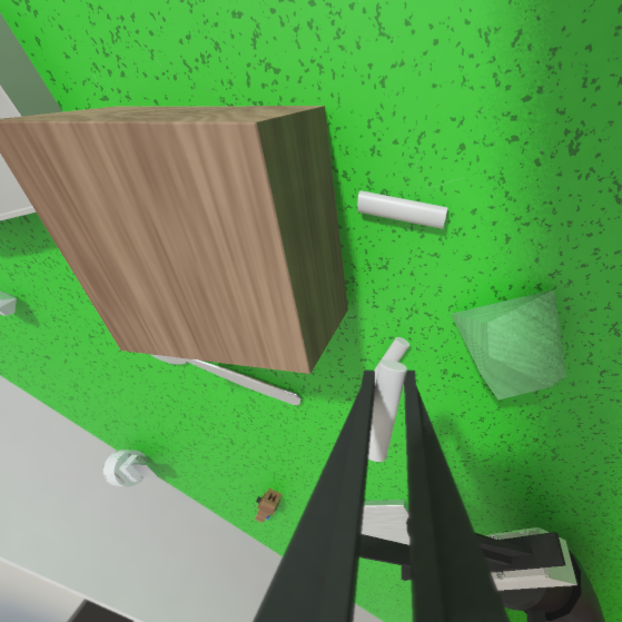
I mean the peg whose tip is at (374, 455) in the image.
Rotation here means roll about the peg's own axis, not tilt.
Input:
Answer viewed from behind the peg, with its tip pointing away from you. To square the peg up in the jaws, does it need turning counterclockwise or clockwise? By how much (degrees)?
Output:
Counterclockwise, 16°
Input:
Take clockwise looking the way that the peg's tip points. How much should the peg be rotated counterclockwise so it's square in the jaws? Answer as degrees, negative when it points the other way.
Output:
16
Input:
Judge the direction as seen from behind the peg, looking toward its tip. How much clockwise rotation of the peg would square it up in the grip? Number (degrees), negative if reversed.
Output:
-16
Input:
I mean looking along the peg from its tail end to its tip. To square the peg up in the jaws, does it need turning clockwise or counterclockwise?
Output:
Counterclockwise
